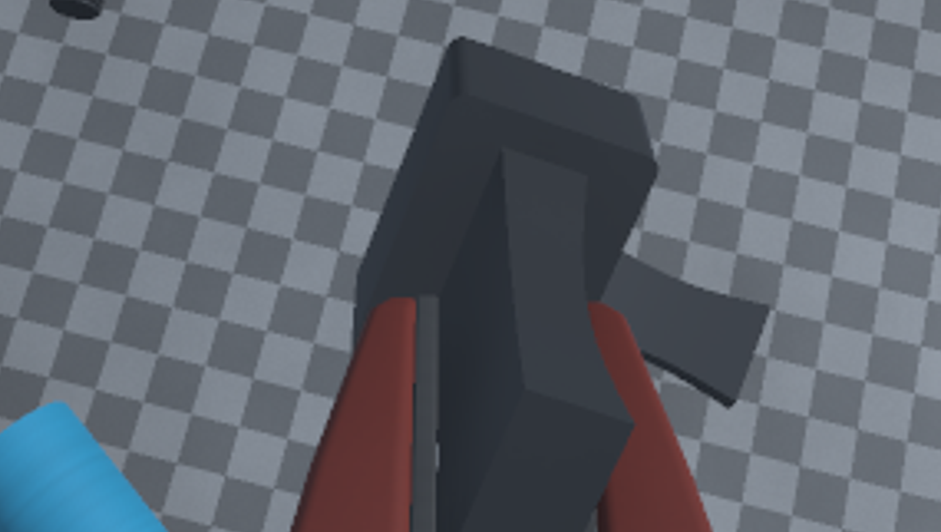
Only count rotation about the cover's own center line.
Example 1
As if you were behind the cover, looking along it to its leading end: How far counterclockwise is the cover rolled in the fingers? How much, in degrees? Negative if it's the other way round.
-19

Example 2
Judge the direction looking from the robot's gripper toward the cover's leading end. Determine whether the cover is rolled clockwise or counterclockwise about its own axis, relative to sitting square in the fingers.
Clockwise

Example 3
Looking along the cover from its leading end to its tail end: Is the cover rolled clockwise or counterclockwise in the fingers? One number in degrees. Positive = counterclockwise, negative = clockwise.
19

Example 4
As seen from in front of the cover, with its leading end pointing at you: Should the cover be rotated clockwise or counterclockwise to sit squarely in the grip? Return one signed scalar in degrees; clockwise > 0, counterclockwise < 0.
19
